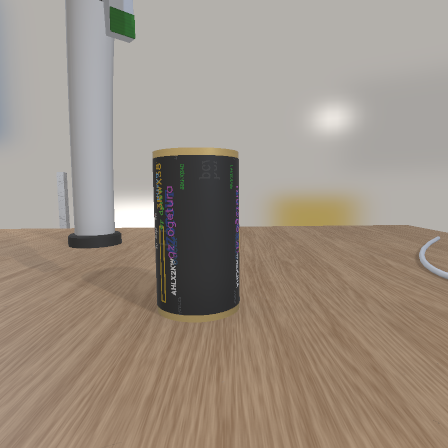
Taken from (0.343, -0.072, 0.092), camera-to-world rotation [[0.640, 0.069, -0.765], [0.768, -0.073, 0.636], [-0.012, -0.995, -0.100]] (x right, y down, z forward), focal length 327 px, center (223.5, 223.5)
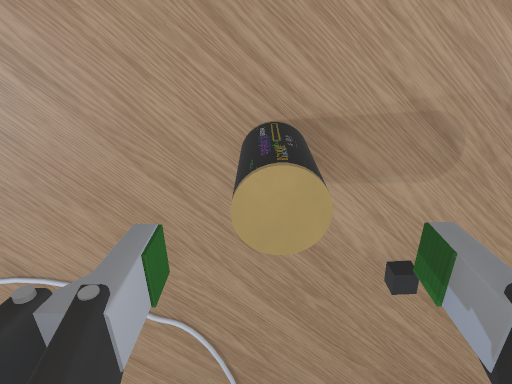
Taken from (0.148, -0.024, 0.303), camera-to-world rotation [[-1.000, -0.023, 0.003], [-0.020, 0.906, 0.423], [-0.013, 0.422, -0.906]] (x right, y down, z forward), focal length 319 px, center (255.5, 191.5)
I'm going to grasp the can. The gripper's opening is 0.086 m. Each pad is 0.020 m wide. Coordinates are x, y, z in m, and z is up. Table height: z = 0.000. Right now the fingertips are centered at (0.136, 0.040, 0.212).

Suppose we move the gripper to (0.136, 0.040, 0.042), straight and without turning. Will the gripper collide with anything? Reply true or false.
true

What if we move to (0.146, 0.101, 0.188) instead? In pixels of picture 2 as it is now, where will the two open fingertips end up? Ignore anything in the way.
(172, 323) and (346, 323)

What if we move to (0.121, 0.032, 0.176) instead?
(219, 187) and (418, 186)

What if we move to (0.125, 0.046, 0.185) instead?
(210, 223) and (411, 222)

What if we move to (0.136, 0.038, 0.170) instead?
(190, 192) and (378, 190)

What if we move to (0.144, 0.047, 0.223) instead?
(134, 286) and (401, 285)

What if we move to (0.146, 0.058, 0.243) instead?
(106, 365) and (414, 365)

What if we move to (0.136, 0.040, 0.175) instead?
(188, 200) and (380, 198)
